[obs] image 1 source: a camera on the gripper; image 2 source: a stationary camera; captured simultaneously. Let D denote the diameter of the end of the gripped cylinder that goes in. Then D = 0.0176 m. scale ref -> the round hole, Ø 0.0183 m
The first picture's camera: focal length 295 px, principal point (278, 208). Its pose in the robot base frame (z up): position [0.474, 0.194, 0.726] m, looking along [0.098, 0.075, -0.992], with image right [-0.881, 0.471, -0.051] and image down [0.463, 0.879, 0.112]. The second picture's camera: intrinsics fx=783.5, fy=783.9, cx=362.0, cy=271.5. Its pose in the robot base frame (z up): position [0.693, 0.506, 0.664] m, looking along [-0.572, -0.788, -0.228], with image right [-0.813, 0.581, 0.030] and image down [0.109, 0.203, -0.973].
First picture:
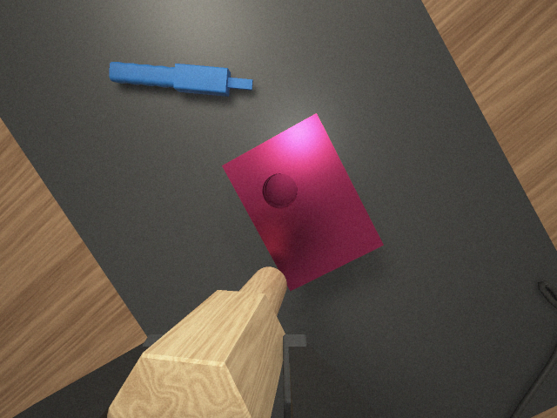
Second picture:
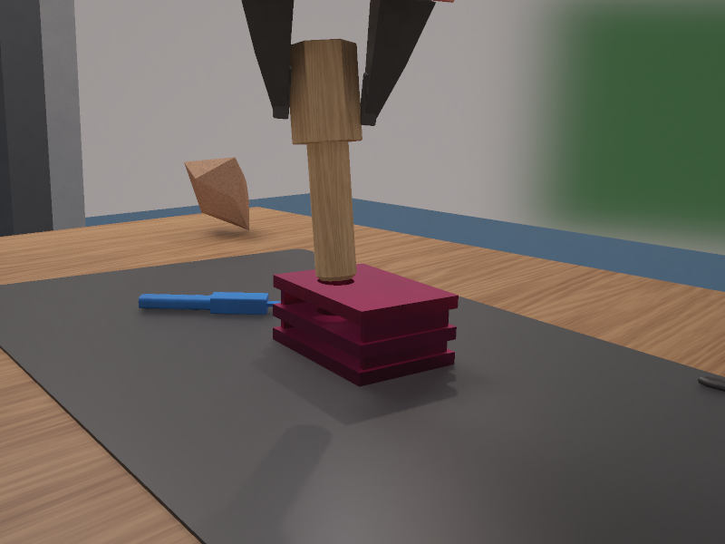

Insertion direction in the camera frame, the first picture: [0.05, -0.11, 0.99]
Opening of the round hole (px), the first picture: (279, 191)
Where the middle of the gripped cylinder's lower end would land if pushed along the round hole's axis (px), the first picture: (271, 275)
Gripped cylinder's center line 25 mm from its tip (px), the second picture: (332, 220)

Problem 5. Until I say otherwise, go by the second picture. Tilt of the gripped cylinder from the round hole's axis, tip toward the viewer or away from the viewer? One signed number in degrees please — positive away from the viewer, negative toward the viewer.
-5
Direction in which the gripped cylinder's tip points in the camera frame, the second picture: [0.06, 0.99, 0.14]
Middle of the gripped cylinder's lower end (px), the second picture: (336, 278)
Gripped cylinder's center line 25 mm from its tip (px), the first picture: (260, 299)

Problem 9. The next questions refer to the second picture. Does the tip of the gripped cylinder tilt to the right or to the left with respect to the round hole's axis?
Right

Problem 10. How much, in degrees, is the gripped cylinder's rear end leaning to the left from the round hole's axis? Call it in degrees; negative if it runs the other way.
5
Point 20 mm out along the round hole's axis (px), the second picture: (336, 240)
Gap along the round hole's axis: 12 mm
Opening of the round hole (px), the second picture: (335, 280)

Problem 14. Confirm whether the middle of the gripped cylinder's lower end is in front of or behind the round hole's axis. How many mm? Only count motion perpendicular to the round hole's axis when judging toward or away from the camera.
46 mm in front

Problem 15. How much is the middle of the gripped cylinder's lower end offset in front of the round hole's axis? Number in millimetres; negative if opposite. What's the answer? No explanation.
46

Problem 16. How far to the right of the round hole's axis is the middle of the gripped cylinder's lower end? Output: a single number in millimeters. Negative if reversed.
0
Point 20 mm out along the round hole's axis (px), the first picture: (277, 193)
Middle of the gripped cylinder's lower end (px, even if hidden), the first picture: (269, 283)
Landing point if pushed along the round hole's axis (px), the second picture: (335, 306)

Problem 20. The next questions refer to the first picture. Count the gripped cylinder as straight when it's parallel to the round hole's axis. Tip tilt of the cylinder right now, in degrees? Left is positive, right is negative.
-4°

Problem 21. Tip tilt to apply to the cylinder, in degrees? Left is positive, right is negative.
+4°
